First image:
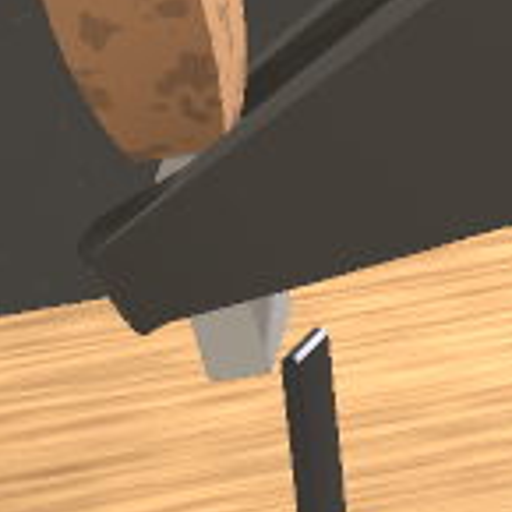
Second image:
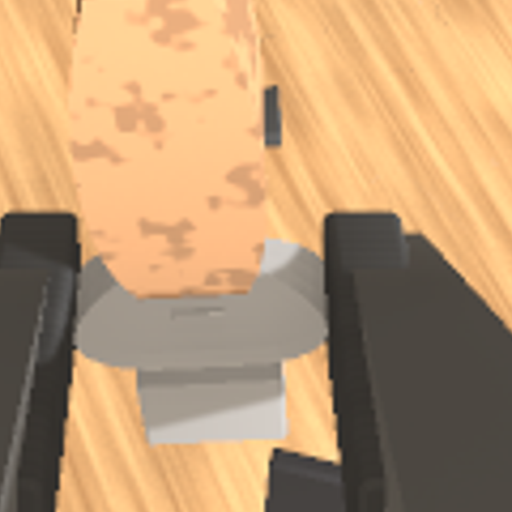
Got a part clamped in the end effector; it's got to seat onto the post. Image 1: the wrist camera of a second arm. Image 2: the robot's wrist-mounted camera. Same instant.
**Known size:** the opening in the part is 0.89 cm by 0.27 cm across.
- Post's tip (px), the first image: [304, 341]
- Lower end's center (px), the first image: [252, 345]
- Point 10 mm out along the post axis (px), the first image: [294, 248]
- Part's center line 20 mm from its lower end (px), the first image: [195, 156]
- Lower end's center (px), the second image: [217, 412]
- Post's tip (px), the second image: [315, 465]
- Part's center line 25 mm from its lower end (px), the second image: [189, 231]
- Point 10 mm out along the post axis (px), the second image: [322, 413]
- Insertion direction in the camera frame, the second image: [-0.02, 0.70, 0.72]
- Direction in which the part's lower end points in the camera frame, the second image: [0.09, 0.78, 0.62]
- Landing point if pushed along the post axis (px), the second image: [216, 432]
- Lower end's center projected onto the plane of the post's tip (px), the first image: [256, 380]

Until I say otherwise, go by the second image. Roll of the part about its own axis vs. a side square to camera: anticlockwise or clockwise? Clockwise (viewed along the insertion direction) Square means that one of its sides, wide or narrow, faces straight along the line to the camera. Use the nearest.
Clockwise

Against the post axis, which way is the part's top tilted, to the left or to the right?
Left

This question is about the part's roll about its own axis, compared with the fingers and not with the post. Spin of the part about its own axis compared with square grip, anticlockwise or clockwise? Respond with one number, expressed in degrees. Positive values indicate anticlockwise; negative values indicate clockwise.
0

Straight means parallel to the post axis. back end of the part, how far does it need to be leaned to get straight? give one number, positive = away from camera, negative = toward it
-7°

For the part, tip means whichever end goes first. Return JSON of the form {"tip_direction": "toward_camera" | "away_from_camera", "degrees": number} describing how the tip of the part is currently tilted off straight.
{"tip_direction": "toward_camera", "degrees": 7}

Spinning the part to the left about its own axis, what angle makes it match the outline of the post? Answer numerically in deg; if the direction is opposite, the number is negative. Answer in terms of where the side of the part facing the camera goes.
14

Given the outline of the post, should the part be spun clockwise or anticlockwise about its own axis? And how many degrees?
Clockwise, 14°

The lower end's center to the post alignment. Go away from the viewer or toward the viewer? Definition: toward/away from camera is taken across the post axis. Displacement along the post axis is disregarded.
Toward

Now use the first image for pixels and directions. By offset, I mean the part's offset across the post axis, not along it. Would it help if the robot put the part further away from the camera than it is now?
Yes

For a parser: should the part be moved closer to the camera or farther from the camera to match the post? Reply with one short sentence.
It should be moved farther from the camera.
